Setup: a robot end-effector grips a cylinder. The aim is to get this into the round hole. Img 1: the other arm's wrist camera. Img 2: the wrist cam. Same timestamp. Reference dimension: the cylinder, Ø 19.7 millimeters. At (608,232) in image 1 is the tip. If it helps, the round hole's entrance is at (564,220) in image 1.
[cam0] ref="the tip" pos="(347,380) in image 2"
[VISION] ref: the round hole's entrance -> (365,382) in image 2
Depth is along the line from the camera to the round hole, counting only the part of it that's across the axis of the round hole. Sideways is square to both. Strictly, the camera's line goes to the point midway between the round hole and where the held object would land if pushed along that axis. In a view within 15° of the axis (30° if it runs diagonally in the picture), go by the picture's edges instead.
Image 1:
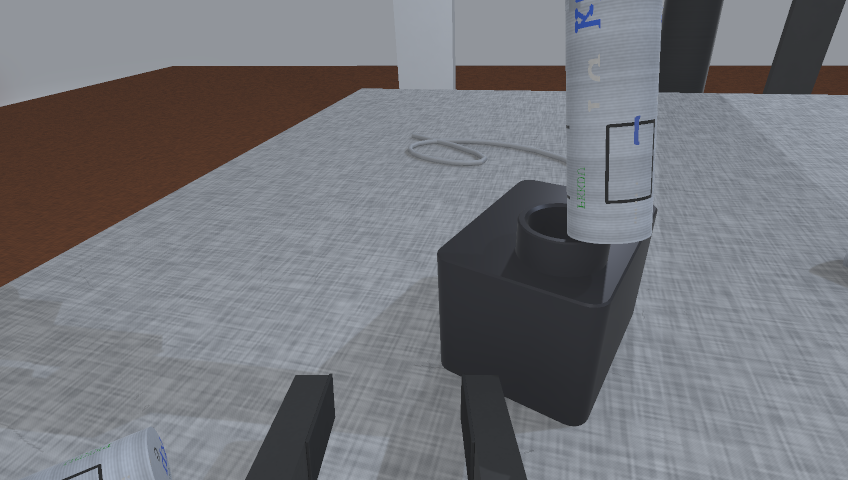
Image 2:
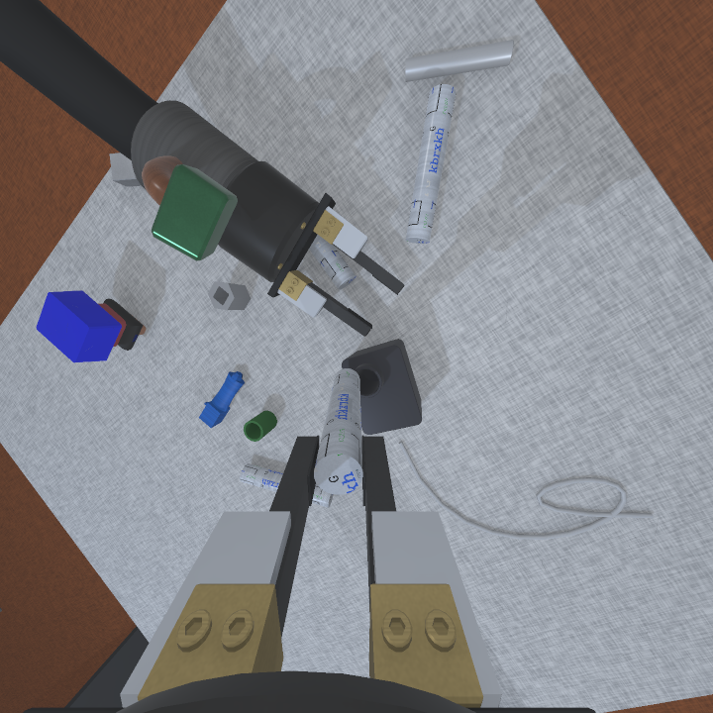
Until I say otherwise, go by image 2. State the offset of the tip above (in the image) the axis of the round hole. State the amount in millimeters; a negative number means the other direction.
1.5
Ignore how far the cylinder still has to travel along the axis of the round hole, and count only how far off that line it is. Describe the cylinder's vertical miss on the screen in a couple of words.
Too far up
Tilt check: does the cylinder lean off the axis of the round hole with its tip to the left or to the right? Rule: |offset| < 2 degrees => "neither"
Left
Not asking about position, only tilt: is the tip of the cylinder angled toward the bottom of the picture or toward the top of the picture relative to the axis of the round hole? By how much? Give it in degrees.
6 degrees up
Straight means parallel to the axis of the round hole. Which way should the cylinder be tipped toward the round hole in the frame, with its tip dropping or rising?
dropping
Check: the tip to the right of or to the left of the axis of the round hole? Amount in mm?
14.1 mm left
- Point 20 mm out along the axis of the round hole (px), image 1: (573,150)
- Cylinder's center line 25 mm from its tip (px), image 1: (609,130)
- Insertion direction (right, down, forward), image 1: [0.05, 0.86, 0.50]
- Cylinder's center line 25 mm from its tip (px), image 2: (345,393)
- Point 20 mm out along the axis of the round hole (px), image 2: (360,390)
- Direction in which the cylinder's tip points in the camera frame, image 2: [0.00, -0.28, 0.96]
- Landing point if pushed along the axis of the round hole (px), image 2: (347,379)
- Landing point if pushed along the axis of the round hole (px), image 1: (606,240)
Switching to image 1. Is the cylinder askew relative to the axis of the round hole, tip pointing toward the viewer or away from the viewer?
Toward
